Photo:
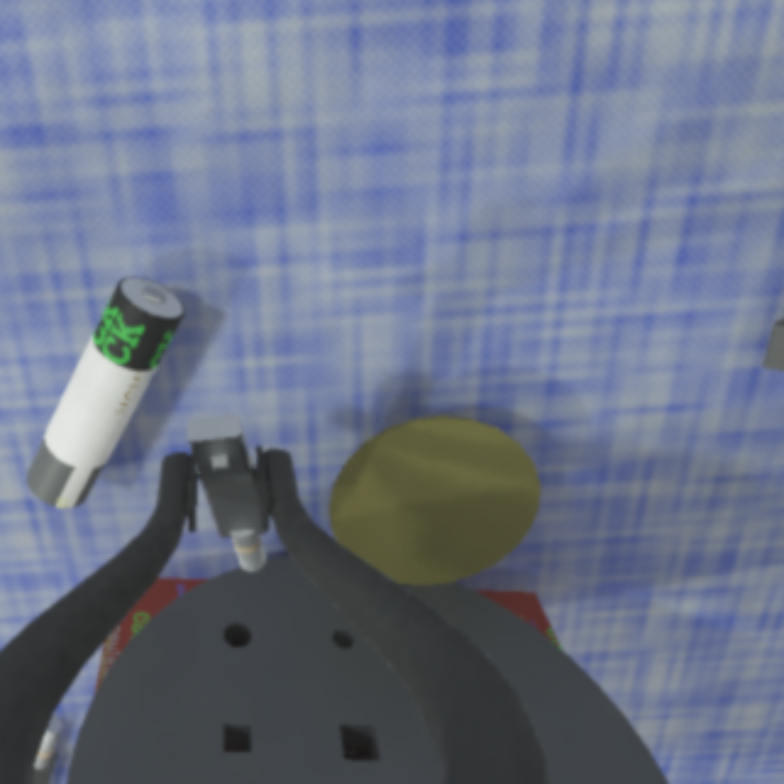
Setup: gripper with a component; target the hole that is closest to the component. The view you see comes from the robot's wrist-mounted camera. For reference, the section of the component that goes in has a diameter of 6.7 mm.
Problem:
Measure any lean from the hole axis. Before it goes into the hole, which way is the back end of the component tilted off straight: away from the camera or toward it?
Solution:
The back end is tilted 24° toward the camera.
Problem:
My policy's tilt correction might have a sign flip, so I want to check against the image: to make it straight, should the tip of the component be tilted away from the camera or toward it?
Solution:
The tip should be tilted toward the camera.
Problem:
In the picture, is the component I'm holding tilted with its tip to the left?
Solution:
No
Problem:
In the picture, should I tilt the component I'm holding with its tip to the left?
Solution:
Yes
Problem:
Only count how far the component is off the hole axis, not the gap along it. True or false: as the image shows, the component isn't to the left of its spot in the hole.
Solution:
True
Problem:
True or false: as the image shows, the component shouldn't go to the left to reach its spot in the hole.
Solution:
False
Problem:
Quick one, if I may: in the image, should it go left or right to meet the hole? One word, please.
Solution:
left
